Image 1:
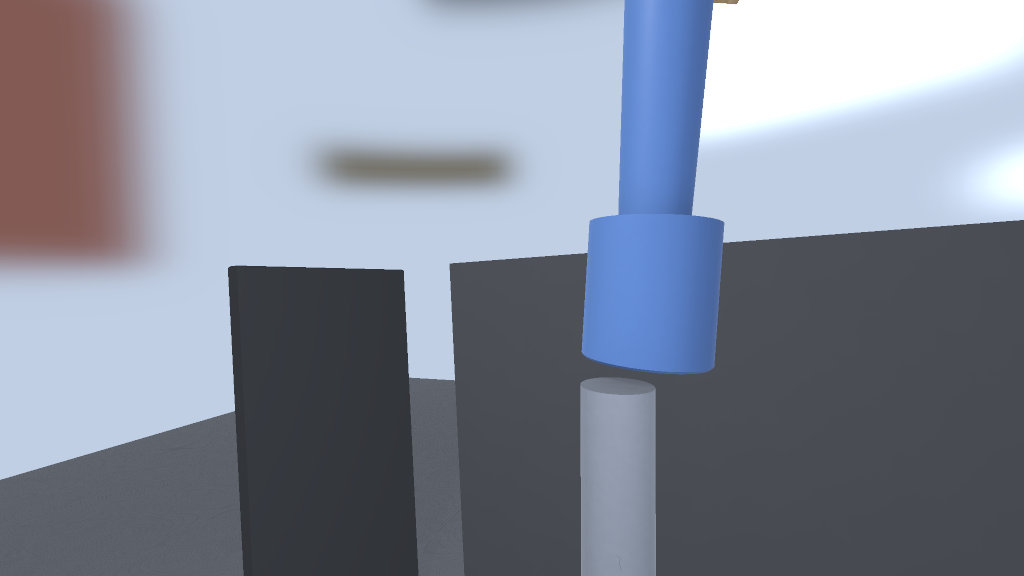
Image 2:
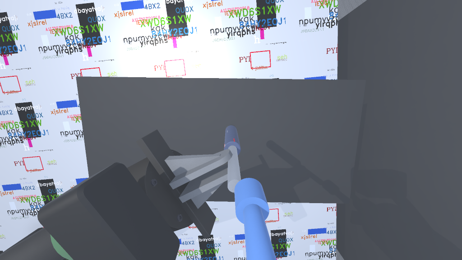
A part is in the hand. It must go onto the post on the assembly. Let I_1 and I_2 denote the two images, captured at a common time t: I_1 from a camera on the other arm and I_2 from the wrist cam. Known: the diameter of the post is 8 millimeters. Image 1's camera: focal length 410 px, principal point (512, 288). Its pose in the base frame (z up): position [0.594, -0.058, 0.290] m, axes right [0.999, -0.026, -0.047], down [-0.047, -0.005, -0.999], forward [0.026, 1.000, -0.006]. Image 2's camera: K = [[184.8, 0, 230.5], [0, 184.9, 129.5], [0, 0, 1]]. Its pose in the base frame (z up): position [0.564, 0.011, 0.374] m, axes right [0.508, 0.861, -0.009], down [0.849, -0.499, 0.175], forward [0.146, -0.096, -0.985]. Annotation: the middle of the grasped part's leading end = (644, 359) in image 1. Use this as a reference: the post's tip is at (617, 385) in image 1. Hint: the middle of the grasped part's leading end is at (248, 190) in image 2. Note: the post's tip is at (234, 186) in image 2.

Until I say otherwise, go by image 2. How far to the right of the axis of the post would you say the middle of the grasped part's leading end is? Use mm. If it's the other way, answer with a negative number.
7.3
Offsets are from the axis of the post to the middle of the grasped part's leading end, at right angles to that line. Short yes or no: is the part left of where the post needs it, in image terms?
No
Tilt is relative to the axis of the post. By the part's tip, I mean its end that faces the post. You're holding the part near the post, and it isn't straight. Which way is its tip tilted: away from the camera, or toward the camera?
toward
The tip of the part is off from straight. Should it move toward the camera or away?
away
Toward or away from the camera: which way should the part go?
Toward the camera
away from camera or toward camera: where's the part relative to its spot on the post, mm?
away from camera, 2.5 mm
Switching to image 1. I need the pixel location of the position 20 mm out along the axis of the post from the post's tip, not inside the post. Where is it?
(616, 205)
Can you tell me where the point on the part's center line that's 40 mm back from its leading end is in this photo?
(665, 34)
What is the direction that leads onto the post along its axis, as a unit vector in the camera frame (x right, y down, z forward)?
[0.01, 1.00, 0.00]
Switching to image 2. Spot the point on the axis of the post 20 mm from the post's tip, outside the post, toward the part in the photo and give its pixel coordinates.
(236, 208)
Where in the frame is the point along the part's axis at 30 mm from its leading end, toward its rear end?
(256, 234)
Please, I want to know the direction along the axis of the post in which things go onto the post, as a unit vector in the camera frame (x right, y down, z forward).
[-0.01, -0.21, 0.98]
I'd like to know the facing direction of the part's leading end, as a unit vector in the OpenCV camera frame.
[-0.02, -0.27, 0.96]
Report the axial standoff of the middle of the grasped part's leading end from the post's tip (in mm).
1.8 mm
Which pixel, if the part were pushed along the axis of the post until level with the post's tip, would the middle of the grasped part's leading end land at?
(248, 188)
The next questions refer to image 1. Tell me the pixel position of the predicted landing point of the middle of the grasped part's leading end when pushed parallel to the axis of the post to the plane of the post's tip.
(644, 373)
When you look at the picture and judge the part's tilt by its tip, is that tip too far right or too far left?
The tip is too far left.
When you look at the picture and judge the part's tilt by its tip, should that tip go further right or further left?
The tip should go further right.
